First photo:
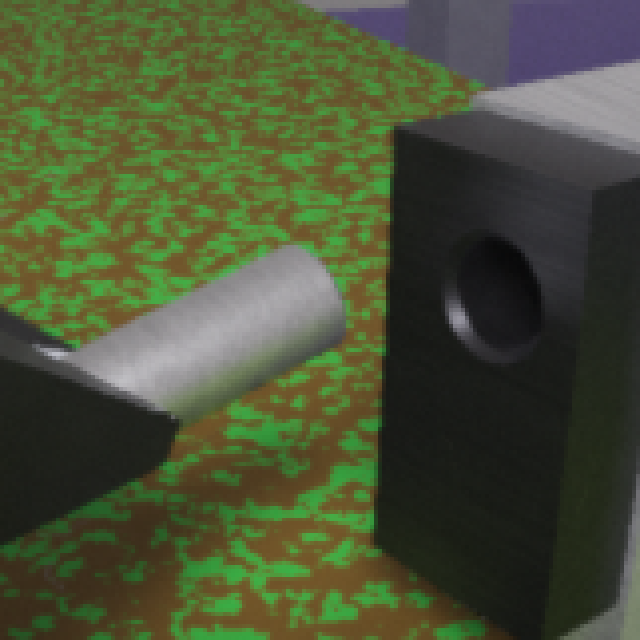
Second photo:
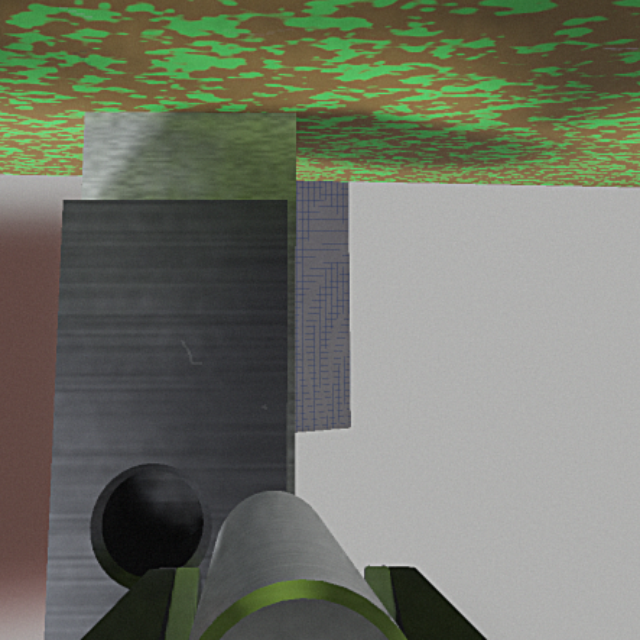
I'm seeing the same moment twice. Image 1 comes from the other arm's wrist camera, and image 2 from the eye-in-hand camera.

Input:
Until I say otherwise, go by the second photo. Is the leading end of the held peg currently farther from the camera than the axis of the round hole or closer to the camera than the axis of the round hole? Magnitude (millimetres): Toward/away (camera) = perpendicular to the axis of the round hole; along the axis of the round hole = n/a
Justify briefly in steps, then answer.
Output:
The second photo: tip at (272, 553), round hole at (151, 527)
The first photo: tip at (314, 293), round hole at (491, 297)
Let g be the gap along the axis, d the offset away from the second photo's camera, and s the offset to the right in the second photo
s ≈ 15.3 mm
In the second photo it looks -2.8 mm out along the axis: 0.37 g + 0.91 d - 0.17 s = -2.8
In the first photo it looks 19.4 mm out along the axis: 0.73 g - 0.48 d + 0.48 s = 19.4
Solving: g = 12.9 mm, d = -5.5 mm
Final answer: 5.5 mm closer
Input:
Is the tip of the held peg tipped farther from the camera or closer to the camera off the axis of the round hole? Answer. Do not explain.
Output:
Farther
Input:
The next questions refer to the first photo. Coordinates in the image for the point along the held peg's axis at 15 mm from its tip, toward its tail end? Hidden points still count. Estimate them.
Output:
(209, 348)
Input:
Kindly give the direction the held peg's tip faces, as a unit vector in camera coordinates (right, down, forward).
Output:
[0.82, -0.35, 0.45]
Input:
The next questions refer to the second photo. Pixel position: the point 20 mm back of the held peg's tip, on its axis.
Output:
(278, 589)
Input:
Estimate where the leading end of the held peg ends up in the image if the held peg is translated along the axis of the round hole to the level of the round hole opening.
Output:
(274, 512)
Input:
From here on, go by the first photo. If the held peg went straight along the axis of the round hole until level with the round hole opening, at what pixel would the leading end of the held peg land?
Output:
(395, 270)
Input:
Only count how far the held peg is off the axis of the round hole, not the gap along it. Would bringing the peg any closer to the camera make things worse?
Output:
No
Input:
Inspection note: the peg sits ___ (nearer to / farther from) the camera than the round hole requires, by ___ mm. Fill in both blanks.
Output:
Farther from, 14.9 mm
